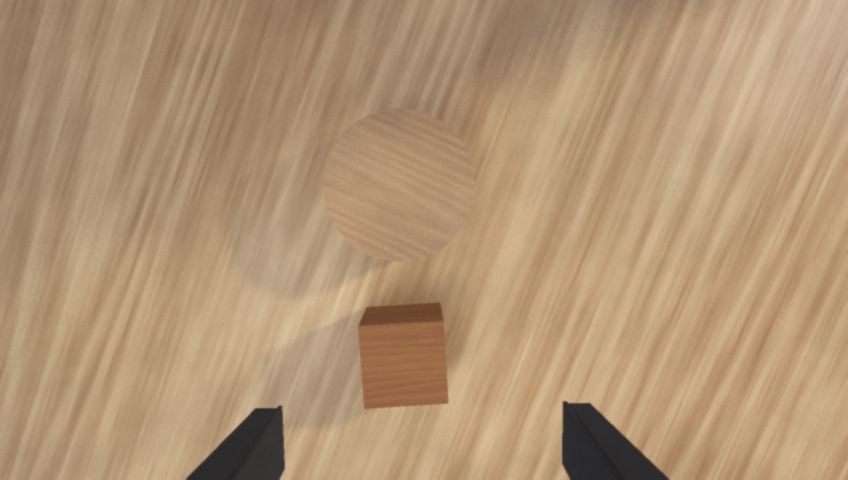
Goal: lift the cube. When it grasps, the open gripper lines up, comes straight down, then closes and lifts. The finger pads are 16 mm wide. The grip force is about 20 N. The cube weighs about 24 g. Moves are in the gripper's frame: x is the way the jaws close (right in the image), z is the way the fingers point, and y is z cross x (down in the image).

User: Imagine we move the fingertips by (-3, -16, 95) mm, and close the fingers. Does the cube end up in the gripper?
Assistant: No.

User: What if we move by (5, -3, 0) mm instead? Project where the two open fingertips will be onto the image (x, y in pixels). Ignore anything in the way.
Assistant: (302, 424) and (580, 419)

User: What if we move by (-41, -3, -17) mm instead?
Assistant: (66, 464) and (389, 458)
